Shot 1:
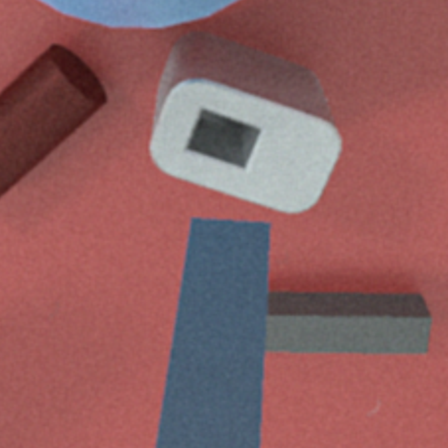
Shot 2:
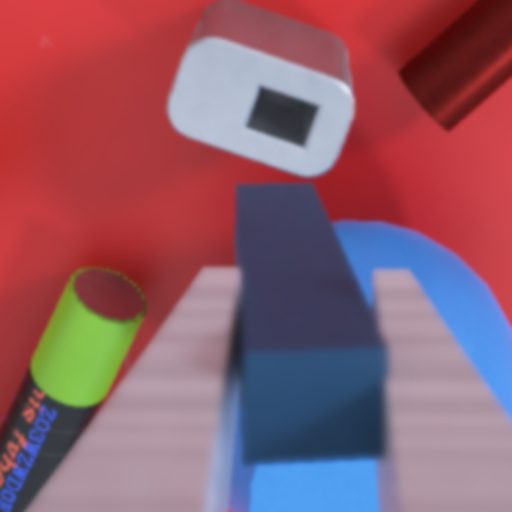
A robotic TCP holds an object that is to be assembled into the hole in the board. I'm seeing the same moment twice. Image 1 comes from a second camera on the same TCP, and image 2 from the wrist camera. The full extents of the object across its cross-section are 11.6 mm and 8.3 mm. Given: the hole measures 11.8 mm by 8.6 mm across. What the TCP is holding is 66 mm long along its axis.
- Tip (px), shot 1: (230, 240)
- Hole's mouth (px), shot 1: (224, 140)
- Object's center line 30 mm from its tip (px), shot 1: (213, 411)
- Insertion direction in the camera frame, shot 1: [0.00, -0.39, 0.92]
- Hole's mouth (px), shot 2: (282, 118)
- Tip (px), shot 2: (273, 211)
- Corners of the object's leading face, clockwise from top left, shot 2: (235, 183), (312, 182), (312, 240), (234, 242)
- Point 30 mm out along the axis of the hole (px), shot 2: (276, 187)
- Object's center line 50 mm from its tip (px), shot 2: (300, 332)
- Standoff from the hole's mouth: 38.0 mm
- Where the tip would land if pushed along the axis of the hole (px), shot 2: (282, 118)
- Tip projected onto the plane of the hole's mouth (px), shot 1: (224, 140)

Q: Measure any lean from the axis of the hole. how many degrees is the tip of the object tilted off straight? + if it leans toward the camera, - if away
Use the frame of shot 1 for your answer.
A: +13°

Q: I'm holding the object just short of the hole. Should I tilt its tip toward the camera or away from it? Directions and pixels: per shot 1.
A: Away from the camera.

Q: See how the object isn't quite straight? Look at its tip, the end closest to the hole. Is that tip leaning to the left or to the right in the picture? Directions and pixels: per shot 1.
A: Right

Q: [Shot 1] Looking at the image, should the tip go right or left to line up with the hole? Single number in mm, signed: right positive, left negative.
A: 0.0

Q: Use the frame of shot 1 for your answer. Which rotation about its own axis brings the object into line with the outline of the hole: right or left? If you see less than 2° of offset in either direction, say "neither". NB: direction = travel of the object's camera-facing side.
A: Right

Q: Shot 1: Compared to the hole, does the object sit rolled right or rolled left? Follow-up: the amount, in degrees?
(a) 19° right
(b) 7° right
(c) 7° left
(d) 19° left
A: d
